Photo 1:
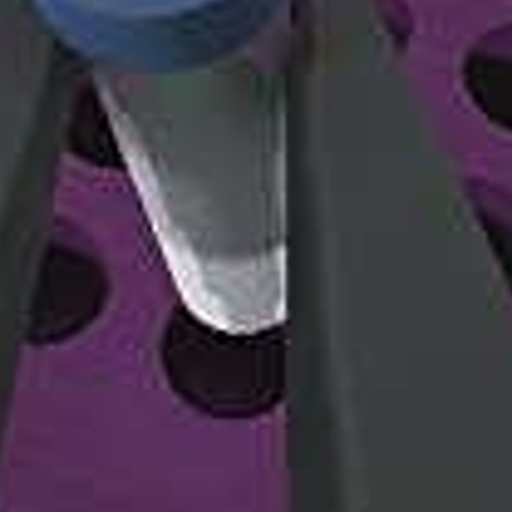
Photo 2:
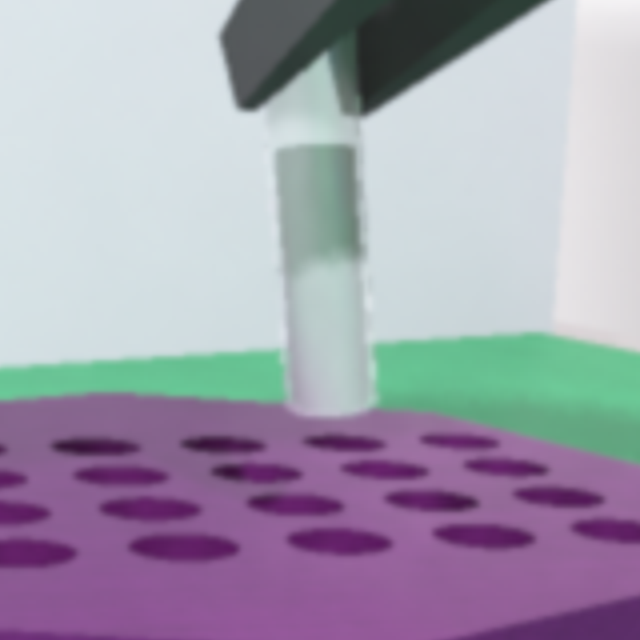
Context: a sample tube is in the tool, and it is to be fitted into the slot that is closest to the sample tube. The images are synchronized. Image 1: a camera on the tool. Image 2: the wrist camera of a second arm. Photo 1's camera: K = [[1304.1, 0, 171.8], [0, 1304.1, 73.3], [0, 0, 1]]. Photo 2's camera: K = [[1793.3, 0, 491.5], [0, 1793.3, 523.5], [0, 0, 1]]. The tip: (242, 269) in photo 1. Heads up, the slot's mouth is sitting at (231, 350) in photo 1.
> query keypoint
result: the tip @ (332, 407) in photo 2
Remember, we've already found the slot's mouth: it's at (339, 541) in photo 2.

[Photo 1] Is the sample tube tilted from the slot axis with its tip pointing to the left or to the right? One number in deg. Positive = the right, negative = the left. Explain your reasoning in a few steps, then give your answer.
Tip at (242, 269)
50 mm back along its center line: (195, 76)
If it were straight, that would be at (296, 60)
The difference has a component of 92.9 px to the left
At about 12.65 px/mm, that's 92.9 / 12.65 = 7.3 mm
Its top leans asin(7.3 / 50) = 8° that way, so its tip points to the right
Answer: 8
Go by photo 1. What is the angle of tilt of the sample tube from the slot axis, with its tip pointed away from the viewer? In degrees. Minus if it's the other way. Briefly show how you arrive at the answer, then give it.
Tip at (242, 269)
50 mm back along its center line: (195, 76)
If it were straight, that would be at (296, 60)
The difference has a component of 37.8 px toward the viewer
At about 11.14 px/mm, that's 37.8 / 11.14 = 3.4 mm
Its top leans asin(3.4 / 50) = 4° that way, so its tip points away from the viewer
Answer: 4
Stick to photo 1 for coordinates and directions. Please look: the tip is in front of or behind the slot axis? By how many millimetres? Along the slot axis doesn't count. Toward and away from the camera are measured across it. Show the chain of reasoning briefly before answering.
Photo 1: tip at (242, 269), slot at (231, 350)
Photo 2: tip at (332, 407), slot at (339, 541)
Let g be the gap along the axis, d the offset away from photo 1's camera, and s the offset to the right in photo 1
s ≈ -1.2 mm
In photo 1 it looks 9.0 mm out along the axis: 0.28 g + 0.96 d + 0.01 s = 9.0
In photo 2 it looks 22.0 mm out along the axis: 0.97 g + 0.23 d + 0.1 s = 22.0
Solving: g = 22.1 mm, d = 2.9 mm
Answer: 2.9 mm behind
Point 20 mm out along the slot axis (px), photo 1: (244, 301)
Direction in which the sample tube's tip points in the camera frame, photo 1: [0.12, 0.44, 0.89]
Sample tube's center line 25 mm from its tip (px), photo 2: (321, 258)
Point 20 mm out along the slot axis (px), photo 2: (344, 423)
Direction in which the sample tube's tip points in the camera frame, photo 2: [0.03, 0.93, 0.36]
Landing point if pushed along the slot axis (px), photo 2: (326, 537)
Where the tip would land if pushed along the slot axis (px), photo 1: (228, 326)
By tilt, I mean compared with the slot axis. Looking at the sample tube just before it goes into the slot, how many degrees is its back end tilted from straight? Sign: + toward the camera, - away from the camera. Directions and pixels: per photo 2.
+7°
